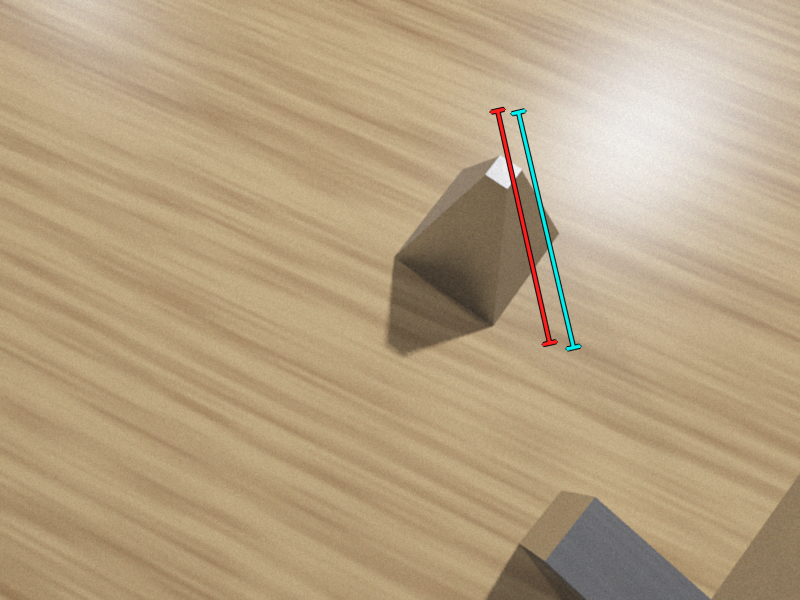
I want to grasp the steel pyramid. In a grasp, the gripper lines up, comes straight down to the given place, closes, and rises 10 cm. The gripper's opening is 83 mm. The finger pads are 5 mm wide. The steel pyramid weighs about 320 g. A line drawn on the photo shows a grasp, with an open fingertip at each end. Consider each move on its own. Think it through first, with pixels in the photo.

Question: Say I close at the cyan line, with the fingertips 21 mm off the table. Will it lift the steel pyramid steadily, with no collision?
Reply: Open fingertips: (518, 112) and (573, 347)
Way in: clear.
The fingers overlap it by 9 mm from their tips.
They meet a corner or a slope.
That's too steep for friction to hold.
Answer: No.

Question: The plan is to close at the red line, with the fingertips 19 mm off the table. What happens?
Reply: Open fingertips: (497, 110) and (549, 343)
Way in: clear.
The fingers overlap it by 25 mm from their tips.
They meet a corner or a slope.
That's too steep for friction to hold.
Answer: It slips out as the fingers close.
